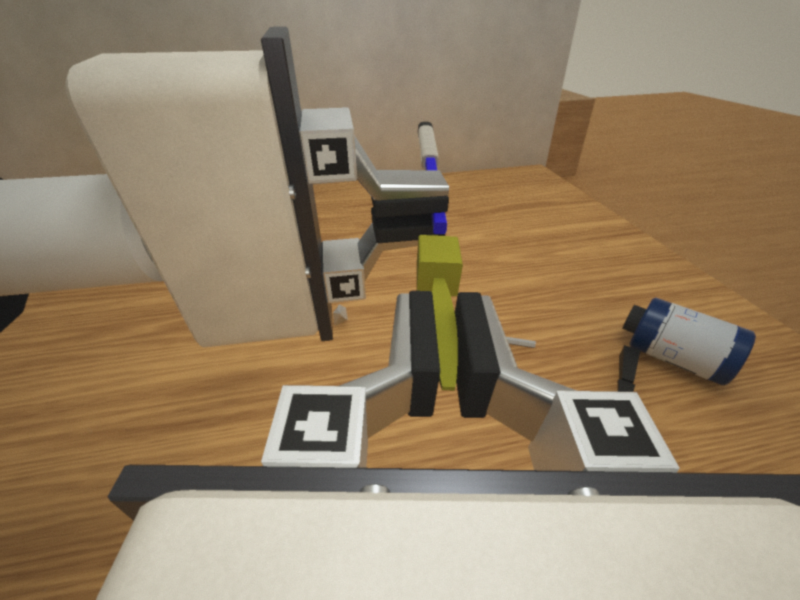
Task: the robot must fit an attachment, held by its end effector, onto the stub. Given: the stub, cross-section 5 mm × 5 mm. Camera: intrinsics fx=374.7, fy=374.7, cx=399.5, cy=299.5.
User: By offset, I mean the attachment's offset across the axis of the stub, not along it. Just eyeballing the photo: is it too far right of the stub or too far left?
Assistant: It's too far left.
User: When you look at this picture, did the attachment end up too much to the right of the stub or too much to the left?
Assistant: left
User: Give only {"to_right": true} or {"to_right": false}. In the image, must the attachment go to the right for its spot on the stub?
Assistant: {"to_right": true}
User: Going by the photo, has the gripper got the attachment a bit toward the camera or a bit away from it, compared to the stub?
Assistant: A bit away from the camera, 3.2 mm.
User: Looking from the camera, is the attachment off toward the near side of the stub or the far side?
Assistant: Far side
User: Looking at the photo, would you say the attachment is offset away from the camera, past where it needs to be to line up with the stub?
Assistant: Yes
